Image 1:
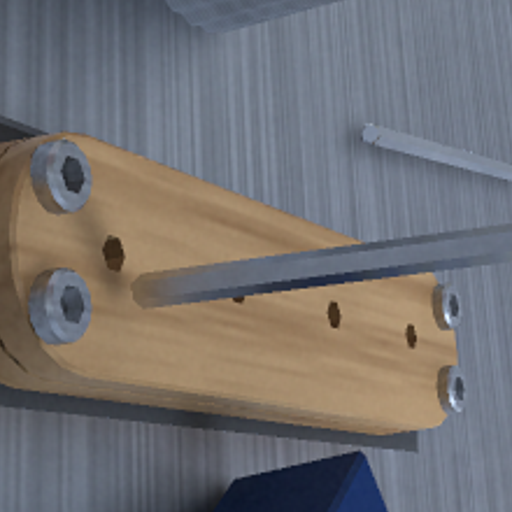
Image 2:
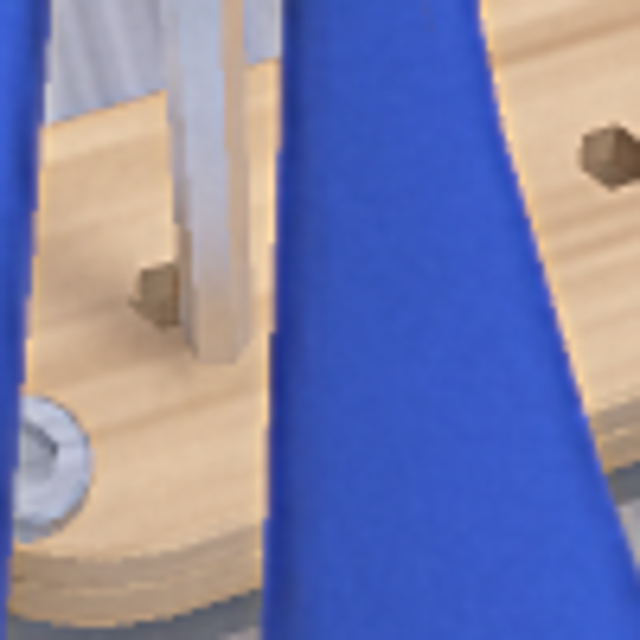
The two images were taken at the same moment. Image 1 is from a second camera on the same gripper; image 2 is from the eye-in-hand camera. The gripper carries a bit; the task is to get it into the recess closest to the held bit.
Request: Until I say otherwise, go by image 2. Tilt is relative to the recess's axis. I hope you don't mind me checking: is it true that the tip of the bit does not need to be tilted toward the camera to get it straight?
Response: No
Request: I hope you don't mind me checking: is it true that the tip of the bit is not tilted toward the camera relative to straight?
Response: Yes
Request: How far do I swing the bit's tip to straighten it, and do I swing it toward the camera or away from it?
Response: 4°, toward the camera
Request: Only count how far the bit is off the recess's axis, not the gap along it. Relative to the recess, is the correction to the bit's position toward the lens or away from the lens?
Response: Away from the lens
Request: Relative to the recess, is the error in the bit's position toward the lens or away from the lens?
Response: Toward the lens
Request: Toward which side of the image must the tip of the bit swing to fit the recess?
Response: Left
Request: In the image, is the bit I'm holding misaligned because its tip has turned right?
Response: Yes
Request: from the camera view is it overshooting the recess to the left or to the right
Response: to the right
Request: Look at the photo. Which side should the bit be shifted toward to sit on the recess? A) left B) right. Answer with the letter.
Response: A
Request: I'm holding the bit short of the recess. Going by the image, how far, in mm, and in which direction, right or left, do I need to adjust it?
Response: 2 mm, left
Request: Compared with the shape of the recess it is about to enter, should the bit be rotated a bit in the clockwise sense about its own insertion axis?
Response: No
